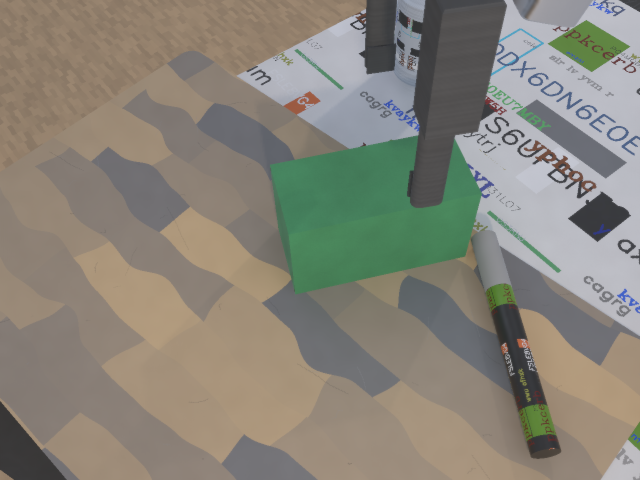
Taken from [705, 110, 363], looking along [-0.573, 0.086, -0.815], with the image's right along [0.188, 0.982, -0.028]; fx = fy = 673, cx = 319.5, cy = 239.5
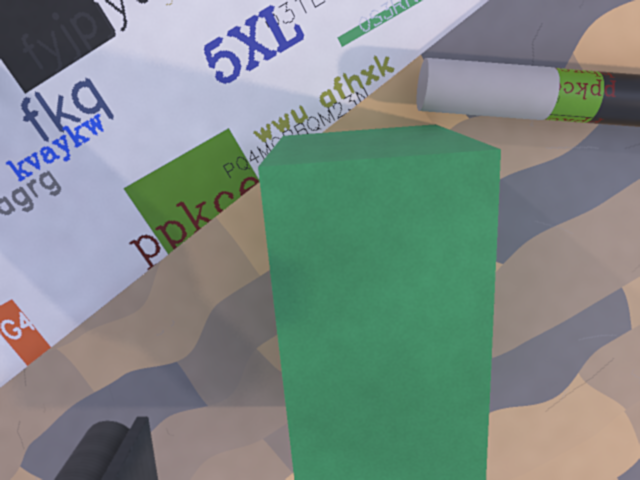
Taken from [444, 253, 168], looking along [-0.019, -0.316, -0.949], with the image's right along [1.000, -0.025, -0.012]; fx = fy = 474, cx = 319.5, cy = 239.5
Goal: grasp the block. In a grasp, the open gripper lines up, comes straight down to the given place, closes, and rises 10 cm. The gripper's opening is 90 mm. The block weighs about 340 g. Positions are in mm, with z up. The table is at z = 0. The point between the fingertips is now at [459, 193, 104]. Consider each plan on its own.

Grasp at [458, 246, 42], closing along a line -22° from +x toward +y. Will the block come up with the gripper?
No.

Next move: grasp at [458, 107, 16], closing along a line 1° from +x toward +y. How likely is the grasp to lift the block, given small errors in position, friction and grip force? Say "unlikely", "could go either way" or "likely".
unlikely

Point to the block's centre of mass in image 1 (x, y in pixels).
[371, 212]

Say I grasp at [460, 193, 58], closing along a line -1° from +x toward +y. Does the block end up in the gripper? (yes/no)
yes

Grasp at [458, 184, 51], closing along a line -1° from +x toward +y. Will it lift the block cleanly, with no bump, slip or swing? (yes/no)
yes

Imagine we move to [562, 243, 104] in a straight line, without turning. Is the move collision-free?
Yes

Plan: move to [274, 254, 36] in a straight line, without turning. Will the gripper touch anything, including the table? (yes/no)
yes

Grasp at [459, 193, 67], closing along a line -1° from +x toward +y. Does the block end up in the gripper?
No.

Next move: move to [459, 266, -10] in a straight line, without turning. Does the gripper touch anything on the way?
Yes.

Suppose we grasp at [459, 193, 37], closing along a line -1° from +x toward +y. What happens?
It's held firmly, and lifts cleanly.

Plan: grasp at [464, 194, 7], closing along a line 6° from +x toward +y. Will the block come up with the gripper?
Yes.

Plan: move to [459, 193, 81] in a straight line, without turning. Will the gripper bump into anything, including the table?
No.

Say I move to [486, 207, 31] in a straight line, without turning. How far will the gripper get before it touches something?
About 48 mm

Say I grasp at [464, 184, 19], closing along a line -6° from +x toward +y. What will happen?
It's held firmly, and lifts cleanly.
